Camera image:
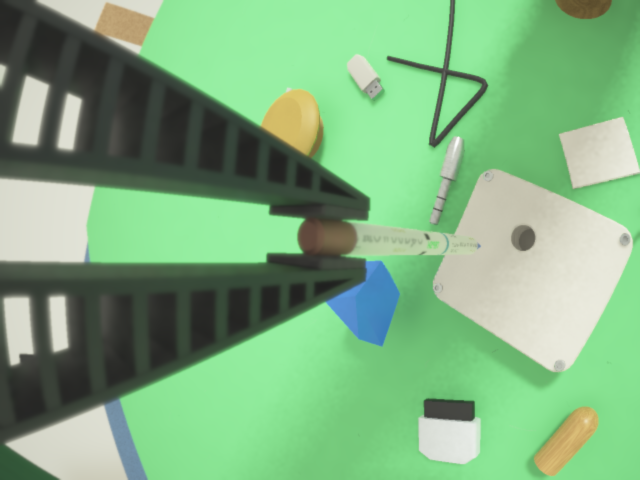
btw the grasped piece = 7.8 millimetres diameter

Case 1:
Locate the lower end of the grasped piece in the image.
(480, 246)

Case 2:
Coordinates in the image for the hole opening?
(522, 237)

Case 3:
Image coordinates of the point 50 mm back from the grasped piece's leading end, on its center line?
(442, 243)

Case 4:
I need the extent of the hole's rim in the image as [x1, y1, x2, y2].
[510, 224, 535, 251]

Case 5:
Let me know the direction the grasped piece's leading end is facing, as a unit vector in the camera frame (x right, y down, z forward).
[0.67, 0.03, 0.74]

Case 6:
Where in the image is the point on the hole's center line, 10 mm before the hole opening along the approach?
(518, 236)

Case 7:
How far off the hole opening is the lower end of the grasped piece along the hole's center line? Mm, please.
Can't tell exactly when looking along the axis: roughly 3 to 23 mm. A look from the side would help.

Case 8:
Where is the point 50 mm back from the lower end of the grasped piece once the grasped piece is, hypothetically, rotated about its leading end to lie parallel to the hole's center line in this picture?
(437, 237)

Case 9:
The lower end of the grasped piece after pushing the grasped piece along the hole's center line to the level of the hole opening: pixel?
(489, 248)

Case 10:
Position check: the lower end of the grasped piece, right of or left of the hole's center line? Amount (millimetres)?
Left, 19 mm

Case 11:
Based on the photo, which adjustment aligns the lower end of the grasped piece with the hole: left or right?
Right

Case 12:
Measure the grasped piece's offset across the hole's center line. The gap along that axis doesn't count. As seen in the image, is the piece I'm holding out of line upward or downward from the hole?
downward

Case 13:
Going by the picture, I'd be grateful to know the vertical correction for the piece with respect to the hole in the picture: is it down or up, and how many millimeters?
Up, 4 mm

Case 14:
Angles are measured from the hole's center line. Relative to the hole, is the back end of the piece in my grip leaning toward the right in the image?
Yes

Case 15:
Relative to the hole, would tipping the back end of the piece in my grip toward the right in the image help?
No

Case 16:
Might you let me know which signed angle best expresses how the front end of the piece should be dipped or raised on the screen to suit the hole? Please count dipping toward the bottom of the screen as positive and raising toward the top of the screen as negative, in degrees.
+3°

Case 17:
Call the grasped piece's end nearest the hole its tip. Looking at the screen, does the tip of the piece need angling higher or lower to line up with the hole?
Lower
